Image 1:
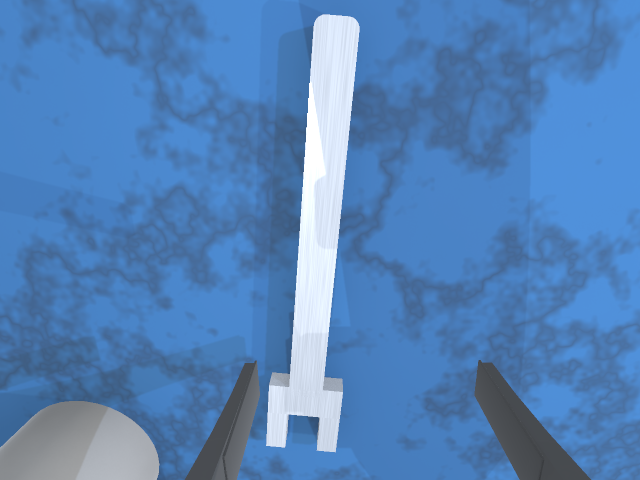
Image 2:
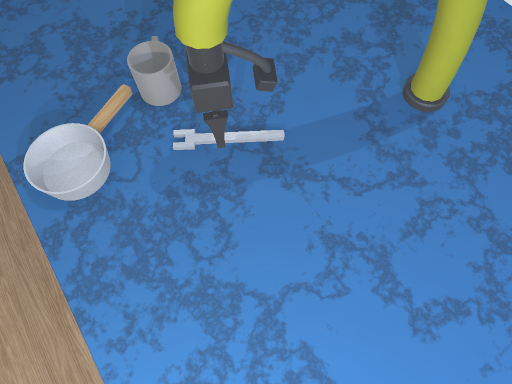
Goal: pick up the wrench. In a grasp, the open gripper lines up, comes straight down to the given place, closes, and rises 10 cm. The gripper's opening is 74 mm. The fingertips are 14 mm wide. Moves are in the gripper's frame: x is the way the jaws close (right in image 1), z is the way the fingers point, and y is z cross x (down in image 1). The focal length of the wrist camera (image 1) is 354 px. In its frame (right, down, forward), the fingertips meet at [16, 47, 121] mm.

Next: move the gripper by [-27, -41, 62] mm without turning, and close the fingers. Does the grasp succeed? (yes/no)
yes

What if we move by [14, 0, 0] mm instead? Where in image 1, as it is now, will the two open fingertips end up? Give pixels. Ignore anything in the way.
[299, 377] and [518, 377]

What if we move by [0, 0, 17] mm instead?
[267, 348] and [458, 347]

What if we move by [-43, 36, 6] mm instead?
[161, 444] and [348, 446]

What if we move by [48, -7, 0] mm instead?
[398, 359] and [627, 358]
